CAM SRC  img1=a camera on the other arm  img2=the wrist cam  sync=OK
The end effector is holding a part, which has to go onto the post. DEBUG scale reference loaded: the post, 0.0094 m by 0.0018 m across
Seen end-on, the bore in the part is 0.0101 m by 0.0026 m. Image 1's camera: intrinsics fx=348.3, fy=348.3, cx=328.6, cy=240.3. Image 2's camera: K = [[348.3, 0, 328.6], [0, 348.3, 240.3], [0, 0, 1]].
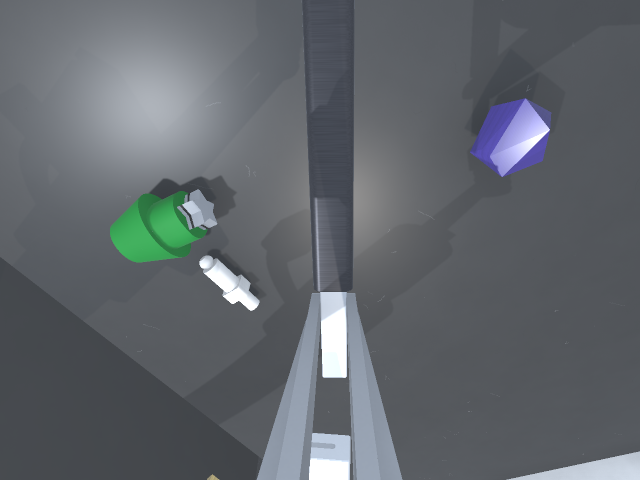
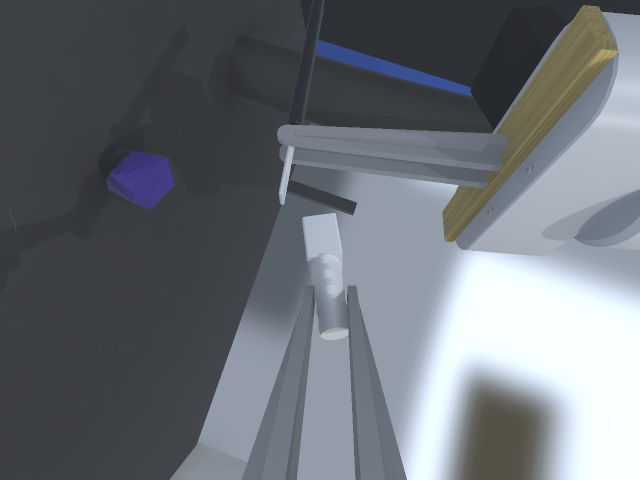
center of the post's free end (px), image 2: [281, 199]
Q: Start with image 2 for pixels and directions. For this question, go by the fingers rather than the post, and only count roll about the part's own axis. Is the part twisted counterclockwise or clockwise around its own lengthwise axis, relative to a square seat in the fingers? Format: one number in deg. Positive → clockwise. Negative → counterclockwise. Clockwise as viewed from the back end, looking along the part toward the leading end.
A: 0.0
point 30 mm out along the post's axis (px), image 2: [269, 263]
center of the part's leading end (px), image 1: [321, 445]
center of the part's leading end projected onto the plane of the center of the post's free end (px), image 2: [323, 198]
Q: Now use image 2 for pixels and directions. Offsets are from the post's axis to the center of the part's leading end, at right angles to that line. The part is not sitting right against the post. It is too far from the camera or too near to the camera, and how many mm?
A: Too near to the camera, by 7 mm.
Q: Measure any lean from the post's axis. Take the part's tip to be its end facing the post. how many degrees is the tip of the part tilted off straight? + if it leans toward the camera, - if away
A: -2.8°
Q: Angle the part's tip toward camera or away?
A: toward
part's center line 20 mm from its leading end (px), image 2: [326, 273]
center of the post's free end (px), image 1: [334, 376]
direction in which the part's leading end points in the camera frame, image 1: [0.01, -0.99, -0.13]
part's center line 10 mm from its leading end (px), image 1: [320, 471]
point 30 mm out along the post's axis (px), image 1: [335, 433]
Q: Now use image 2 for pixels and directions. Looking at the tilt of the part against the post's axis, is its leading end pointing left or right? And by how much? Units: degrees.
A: 13.5° left
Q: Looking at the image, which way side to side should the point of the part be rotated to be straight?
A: Right
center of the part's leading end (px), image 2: [319, 227]
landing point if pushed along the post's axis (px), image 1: [320, 415]
